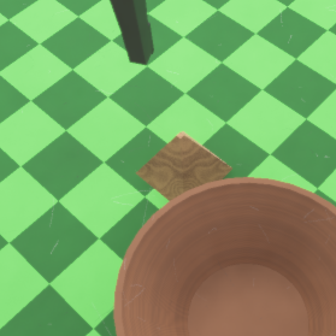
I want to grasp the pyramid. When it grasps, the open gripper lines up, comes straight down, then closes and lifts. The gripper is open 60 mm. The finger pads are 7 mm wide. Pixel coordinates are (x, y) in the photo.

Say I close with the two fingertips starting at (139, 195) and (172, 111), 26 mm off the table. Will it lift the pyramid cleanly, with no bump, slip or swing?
No
